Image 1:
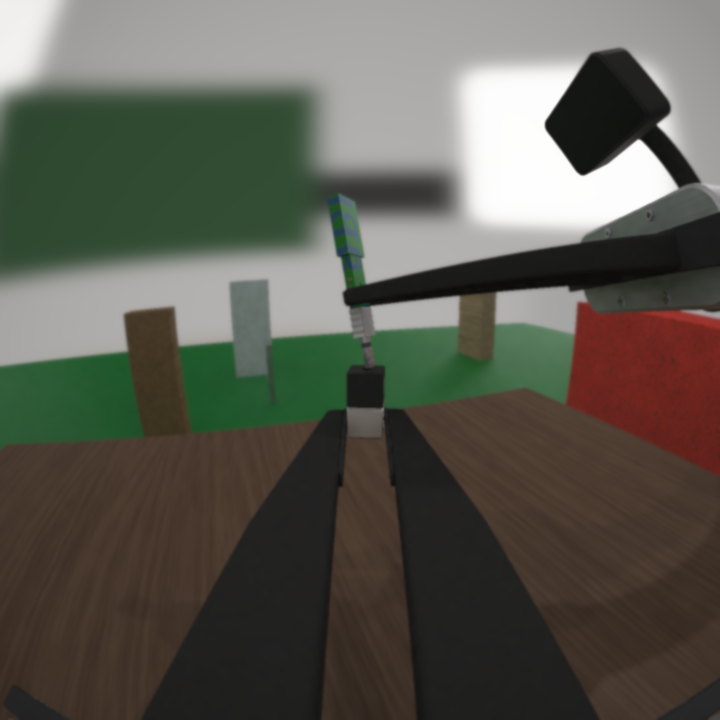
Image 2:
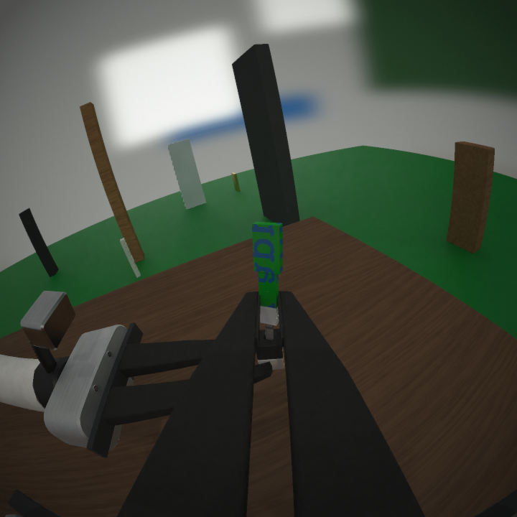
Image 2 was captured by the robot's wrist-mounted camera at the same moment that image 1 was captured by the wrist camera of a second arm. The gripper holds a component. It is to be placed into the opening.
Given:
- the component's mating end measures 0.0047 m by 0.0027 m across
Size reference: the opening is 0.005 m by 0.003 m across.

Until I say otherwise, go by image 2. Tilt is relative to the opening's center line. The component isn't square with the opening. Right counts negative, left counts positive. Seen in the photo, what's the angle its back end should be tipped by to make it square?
6°

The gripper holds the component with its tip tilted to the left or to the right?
The tip is tilted to the left.

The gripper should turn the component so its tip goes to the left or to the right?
So the tip goes to the right.

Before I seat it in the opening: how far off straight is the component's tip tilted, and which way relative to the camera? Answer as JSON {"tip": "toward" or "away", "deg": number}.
{"tip": "toward", "deg": 9}

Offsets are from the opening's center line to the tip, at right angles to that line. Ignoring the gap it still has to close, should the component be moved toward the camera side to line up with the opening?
No

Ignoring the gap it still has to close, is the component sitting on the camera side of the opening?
Yes
